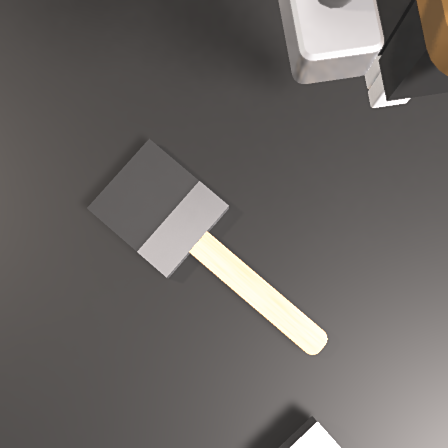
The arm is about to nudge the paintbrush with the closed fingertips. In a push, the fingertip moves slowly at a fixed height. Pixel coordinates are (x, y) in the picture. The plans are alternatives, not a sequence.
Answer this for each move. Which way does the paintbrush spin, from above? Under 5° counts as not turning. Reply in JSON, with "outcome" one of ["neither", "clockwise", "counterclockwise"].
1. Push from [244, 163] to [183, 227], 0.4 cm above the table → {"outcome": "counterclockwise"}
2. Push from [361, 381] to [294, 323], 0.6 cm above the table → {"outcome": "neither"}
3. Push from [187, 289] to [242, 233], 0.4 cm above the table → {"outcome": "counterclockwise"}
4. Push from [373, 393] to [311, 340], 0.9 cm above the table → {"outcome": "neither"}
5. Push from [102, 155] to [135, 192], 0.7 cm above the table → {"outcome": "neither"}
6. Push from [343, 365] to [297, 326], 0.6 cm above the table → {"outcome": "neither"}
